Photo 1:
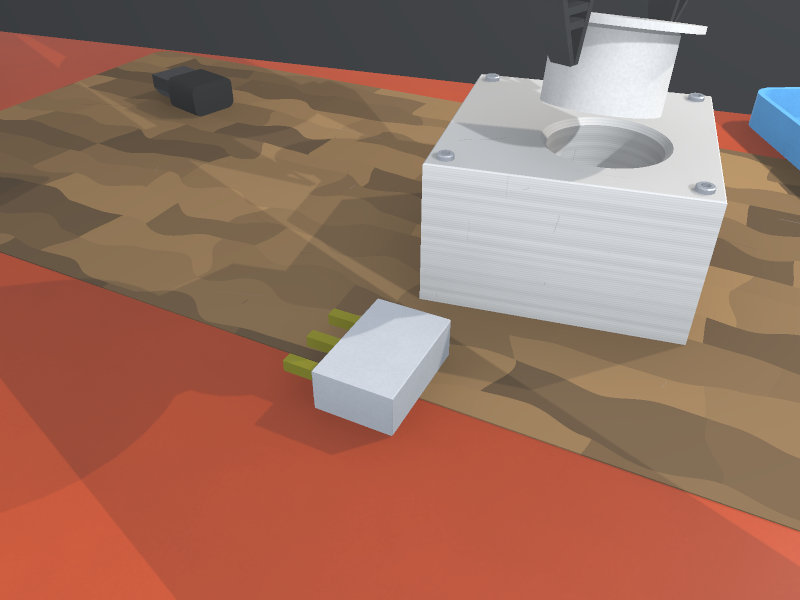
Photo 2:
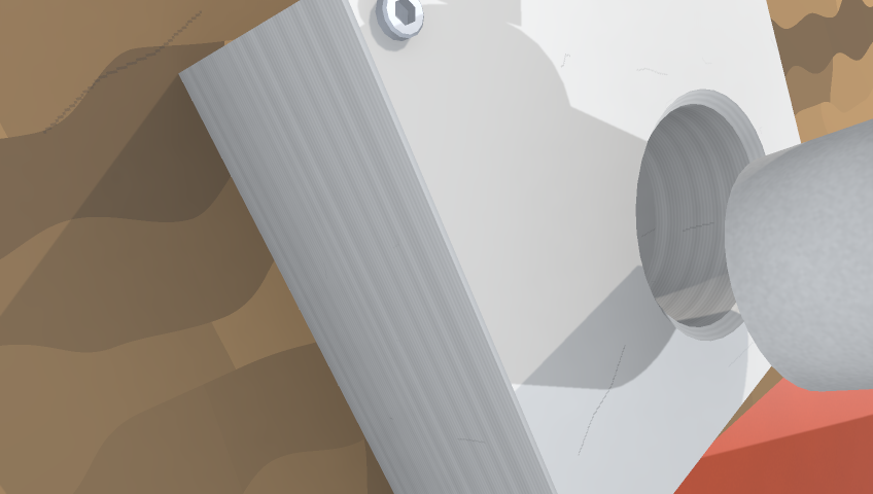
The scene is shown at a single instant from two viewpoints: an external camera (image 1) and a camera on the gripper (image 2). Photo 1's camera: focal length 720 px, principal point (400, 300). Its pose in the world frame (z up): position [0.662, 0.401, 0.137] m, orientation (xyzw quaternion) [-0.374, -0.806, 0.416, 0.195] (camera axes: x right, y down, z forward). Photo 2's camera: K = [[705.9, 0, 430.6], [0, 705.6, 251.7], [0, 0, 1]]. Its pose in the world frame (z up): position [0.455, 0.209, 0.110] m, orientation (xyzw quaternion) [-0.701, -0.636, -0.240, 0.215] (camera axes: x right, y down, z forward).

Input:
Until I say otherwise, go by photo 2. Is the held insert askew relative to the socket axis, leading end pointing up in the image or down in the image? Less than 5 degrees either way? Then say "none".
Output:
down

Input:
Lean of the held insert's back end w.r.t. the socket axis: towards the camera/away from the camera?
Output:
towards

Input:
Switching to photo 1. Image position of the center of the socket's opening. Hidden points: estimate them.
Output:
(605, 140)

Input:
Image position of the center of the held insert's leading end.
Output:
(599, 106)

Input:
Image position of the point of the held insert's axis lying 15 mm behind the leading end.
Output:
(611, 52)

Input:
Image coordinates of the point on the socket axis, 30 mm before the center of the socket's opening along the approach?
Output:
(623, 41)

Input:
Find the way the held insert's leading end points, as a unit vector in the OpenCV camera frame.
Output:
[-0.10, 0.91, 0.40]

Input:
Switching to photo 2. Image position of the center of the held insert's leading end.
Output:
(799, 270)

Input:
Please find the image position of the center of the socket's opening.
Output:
(712, 215)

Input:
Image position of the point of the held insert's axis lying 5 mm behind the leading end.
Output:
(834, 263)

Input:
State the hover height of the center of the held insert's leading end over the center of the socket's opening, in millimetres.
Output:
13.3

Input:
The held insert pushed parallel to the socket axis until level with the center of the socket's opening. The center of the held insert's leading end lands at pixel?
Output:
(715, 268)

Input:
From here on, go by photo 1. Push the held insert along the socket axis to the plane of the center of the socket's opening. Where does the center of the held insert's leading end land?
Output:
(592, 149)

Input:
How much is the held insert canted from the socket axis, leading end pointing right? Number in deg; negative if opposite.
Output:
-2

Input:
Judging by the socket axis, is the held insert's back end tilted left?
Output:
no
